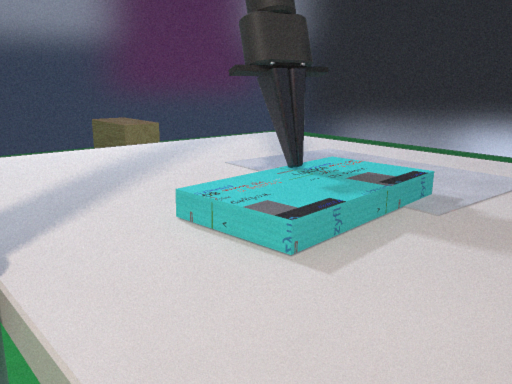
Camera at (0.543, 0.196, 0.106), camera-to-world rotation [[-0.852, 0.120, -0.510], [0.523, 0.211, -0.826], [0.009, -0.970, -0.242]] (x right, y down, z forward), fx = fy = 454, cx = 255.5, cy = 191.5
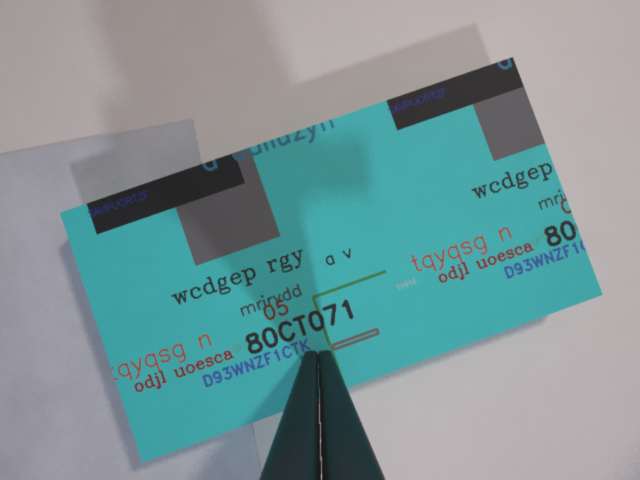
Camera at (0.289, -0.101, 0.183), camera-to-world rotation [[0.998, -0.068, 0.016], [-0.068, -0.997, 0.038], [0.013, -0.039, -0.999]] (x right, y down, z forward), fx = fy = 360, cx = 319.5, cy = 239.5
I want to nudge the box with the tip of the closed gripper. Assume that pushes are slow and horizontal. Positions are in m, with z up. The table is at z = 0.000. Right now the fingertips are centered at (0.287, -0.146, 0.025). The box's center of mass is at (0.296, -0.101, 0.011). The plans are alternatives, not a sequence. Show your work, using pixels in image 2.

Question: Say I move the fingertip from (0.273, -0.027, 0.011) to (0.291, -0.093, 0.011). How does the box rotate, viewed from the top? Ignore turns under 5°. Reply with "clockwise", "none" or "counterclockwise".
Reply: Center of mass: (331, 254)
Path: (272, 104) to (319, 238)
Looking along the push, its line passes 0.003 m right of the center of mass.
That leaves almost no lever to turn it.
Answer: none

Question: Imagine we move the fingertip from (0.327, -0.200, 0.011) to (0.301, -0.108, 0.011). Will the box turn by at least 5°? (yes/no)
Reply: Center of mass: (331, 254)
Path: (410, 458) to (342, 267)
Looking along the push, its line passes 0.003 m right of the center of mass.
That leaves almost no lever to turn it.
Answer: no
